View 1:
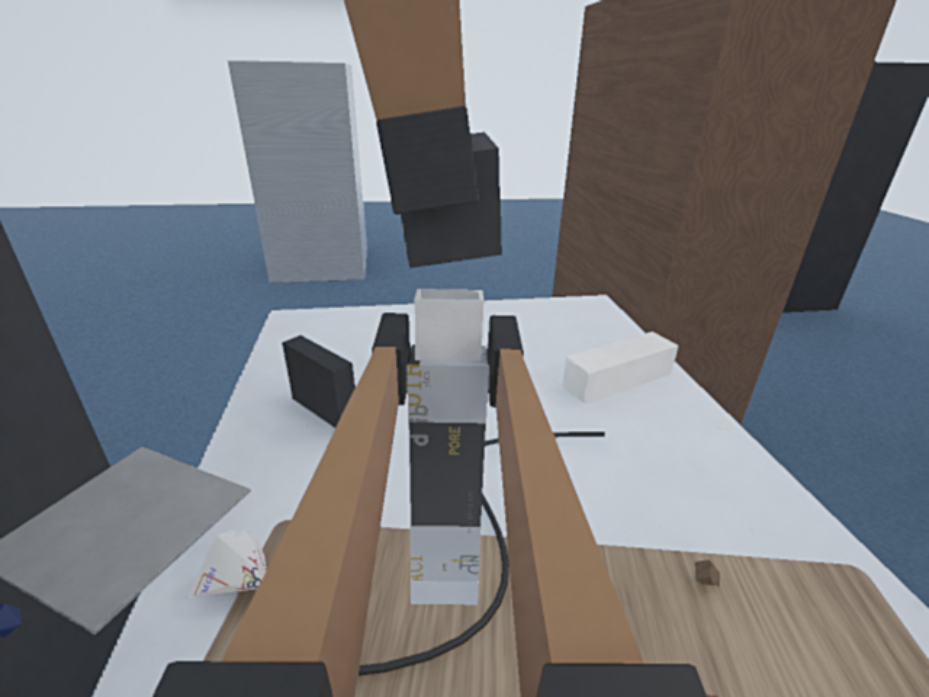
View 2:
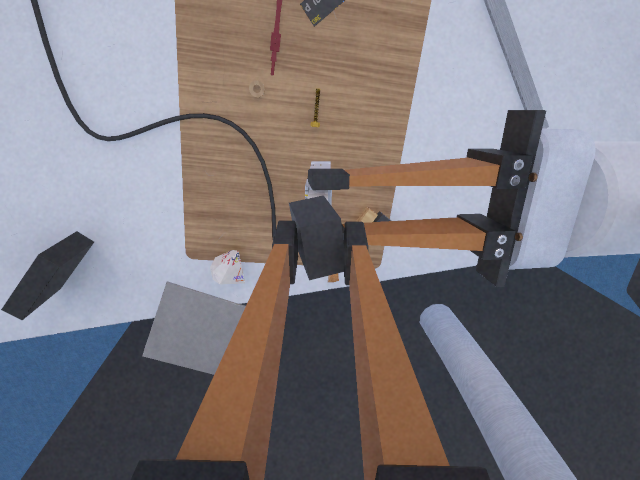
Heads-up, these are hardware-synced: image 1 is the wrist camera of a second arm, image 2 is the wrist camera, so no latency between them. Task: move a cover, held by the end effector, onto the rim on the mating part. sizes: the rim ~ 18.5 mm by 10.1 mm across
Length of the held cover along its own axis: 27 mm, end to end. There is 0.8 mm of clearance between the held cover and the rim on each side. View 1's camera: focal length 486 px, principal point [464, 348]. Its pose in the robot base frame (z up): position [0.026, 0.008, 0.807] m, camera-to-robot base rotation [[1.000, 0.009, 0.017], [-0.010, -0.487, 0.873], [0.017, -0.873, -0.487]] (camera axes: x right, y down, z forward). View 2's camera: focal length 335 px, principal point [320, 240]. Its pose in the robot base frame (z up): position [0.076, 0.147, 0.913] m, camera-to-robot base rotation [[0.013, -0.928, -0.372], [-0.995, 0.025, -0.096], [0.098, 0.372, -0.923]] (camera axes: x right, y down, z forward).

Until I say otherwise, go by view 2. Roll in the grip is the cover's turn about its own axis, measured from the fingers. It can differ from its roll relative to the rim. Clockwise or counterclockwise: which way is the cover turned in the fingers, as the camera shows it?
counterclockwise
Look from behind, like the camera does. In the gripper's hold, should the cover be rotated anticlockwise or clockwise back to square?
It should be rotated clockwise by 8 degrees.
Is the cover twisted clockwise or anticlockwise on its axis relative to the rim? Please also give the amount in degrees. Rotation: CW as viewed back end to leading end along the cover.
anticlockwise, 9°
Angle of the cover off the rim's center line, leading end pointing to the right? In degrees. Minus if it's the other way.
-15
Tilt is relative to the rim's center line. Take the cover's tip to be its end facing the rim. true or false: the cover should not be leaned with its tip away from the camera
false
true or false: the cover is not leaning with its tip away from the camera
true
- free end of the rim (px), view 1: [449, 294]
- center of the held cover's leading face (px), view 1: [451, 249]
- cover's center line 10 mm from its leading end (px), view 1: [448, 213]
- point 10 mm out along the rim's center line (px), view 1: [450, 258]
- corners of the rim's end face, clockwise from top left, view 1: [417, 288], [482, 290], [483, 300], [414, 299]
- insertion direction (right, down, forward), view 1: [-0.03, 0.92, 0.38]
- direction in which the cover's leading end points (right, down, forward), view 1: [0.07, 0.79, 0.61]
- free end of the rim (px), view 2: [317, 216]
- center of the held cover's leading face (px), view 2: [310, 223]
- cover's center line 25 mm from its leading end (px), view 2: [323, 248]
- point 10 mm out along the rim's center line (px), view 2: [317, 222]
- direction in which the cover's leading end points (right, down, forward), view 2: [-0.24, -0.44, 0.86]
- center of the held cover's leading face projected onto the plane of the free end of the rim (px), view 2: [311, 215]
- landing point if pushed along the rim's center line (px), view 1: [450, 291]
